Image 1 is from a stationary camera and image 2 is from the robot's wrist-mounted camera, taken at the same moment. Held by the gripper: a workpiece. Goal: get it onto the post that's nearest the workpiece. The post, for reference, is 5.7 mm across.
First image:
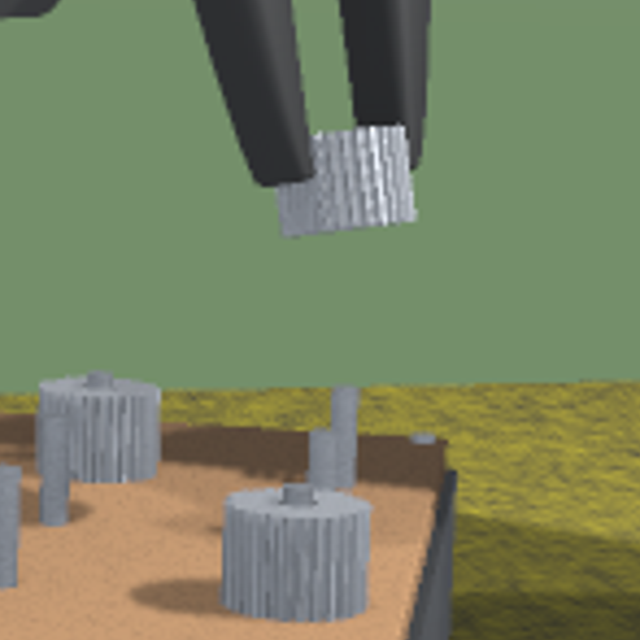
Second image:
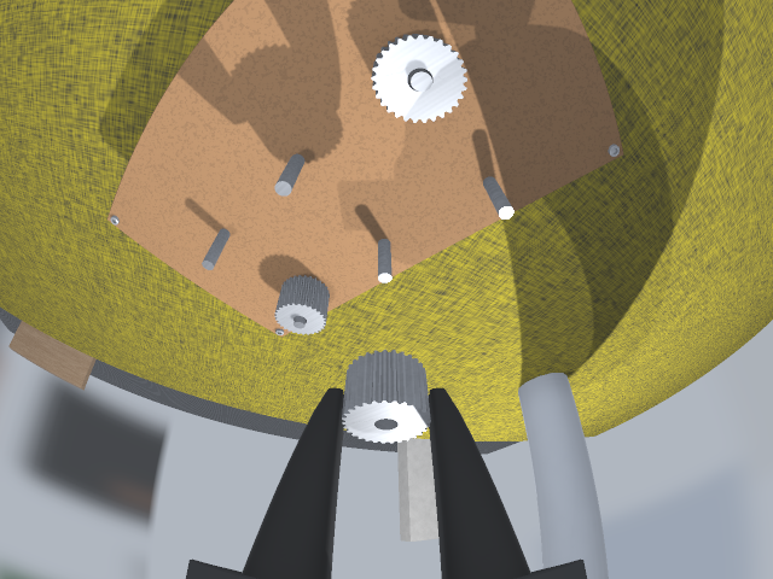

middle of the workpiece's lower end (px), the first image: [348, 229]
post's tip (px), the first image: [324, 432]
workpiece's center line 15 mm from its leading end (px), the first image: [338, 152]
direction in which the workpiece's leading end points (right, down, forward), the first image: [0.13, 0.99, -0.05]
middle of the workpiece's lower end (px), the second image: [386, 376]
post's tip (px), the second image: [384, 278]
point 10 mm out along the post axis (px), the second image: [385, 297]
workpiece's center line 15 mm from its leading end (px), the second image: [386, 414]
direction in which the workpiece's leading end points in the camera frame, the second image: [0.00, -0.59, 0.81]
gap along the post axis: 41 mm
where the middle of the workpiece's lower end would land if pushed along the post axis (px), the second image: [384, 285]
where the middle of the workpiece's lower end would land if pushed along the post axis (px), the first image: [340, 435]
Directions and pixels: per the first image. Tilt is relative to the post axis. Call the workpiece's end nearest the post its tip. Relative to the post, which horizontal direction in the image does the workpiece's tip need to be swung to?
Left
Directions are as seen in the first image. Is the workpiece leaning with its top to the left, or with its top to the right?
Top to the left
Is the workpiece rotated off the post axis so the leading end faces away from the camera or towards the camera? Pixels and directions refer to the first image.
towards
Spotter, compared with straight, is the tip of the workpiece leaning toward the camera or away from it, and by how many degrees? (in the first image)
Toward the camera, 8°
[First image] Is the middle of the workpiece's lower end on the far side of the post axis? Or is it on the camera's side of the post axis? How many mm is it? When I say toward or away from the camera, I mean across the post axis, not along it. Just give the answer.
camera's side, 3 mm
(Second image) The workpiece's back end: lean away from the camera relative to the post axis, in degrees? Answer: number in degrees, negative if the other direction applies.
-12
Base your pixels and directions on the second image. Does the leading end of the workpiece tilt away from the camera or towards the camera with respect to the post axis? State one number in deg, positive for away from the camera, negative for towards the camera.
12
